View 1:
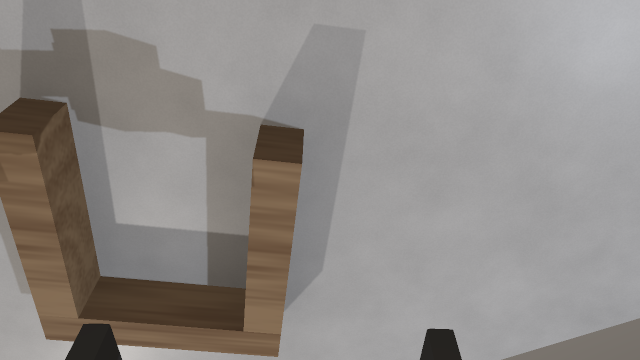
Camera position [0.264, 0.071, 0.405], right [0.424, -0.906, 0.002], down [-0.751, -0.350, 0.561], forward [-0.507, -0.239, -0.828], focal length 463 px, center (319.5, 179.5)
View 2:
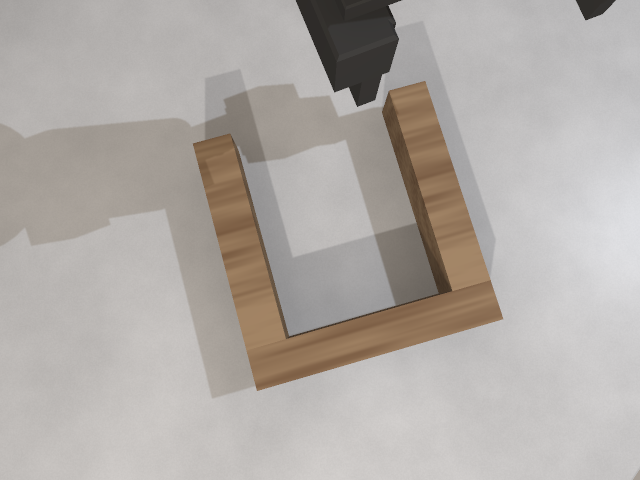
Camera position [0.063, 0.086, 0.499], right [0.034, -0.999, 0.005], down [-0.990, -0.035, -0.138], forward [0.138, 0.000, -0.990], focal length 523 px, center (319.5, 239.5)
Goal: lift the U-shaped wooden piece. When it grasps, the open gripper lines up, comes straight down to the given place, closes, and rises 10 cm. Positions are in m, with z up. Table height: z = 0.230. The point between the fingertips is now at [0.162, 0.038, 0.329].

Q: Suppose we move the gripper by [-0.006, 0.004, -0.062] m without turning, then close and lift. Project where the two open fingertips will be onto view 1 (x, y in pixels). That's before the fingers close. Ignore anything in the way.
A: [163, 214] and [372, 218]

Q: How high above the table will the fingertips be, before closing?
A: 0.037 m

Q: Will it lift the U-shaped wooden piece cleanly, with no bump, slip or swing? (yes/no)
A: no
